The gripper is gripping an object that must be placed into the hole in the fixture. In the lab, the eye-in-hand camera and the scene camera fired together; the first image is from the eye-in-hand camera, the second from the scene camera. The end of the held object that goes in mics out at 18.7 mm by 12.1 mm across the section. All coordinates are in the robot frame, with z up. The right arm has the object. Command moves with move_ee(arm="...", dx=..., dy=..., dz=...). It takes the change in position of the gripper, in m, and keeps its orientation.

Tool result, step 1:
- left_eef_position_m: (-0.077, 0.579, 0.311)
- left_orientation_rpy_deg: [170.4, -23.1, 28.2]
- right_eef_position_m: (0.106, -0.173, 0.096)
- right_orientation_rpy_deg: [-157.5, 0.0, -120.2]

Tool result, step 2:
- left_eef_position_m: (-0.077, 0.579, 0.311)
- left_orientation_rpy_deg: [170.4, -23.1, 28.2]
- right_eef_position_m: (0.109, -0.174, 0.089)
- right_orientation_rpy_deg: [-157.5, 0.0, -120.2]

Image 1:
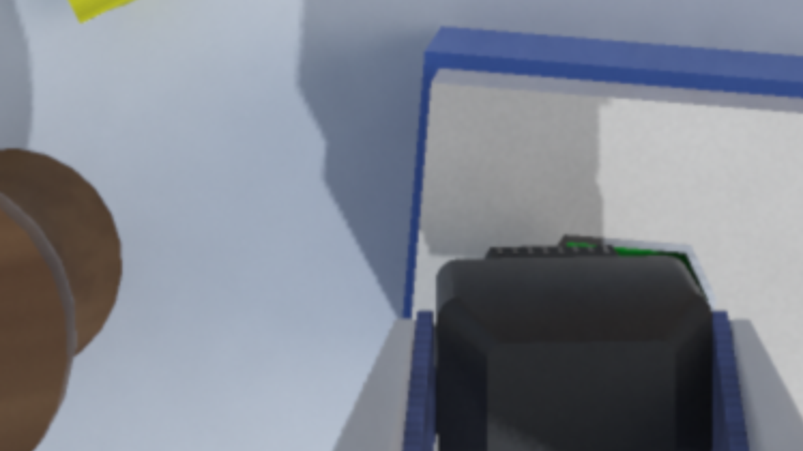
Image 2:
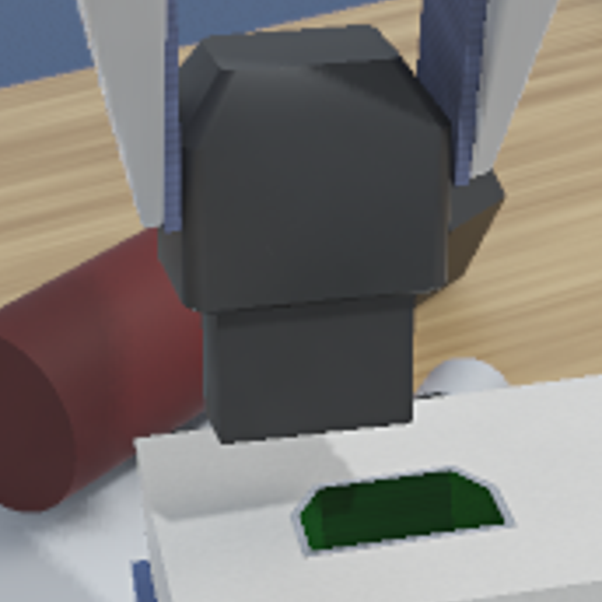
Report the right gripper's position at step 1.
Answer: (0.106, -0.173, 0.096)

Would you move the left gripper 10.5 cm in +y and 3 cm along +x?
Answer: move_ee(arm="left", dx=0.030, dy=0.105, dz=0.000)

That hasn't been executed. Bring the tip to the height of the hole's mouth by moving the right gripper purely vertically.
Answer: move_ee(arm="right", dx=0.000, dy=0.000, dz=-0.011)
